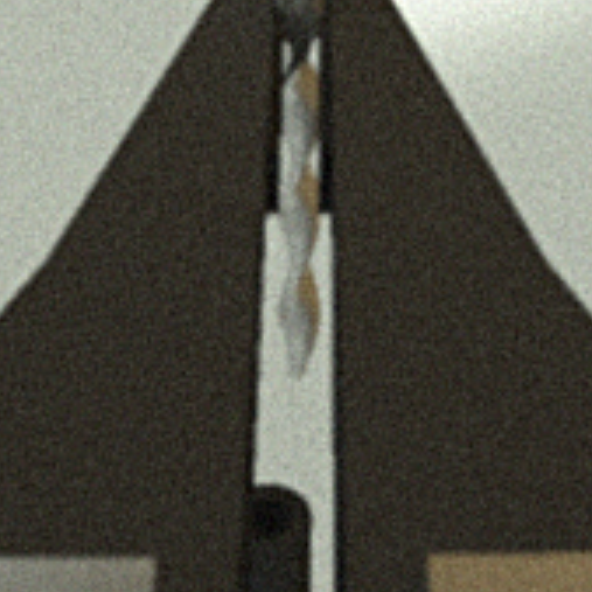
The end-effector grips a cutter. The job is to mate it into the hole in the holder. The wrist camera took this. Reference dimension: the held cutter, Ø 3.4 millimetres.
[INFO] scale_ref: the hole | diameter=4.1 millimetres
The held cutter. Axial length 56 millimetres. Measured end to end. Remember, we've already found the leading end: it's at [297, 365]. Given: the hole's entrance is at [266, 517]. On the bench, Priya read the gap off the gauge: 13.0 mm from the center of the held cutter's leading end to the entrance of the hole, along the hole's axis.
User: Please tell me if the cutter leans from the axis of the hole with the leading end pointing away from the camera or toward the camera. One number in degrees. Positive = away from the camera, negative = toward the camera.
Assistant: 0
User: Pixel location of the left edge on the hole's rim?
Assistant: [240, 517]
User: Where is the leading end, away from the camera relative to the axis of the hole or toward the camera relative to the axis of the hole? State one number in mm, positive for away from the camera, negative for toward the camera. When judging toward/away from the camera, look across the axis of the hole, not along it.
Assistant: 1
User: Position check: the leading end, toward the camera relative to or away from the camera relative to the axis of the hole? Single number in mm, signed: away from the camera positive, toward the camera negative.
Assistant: 1
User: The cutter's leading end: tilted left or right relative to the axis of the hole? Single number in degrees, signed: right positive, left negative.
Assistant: 0
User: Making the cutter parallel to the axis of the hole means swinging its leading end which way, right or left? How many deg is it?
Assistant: 0°
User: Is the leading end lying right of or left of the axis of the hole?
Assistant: right
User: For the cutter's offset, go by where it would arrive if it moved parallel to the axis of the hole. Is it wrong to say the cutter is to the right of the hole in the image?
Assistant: No
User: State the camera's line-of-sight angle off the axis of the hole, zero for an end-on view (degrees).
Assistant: 48
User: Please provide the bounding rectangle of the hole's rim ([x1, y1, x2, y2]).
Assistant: [240, 497, 292, 537]
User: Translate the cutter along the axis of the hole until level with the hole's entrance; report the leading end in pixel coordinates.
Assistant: [295, 508]
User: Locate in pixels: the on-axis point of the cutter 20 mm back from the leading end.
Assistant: [298, 130]
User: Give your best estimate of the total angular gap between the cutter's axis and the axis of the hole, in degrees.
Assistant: 0
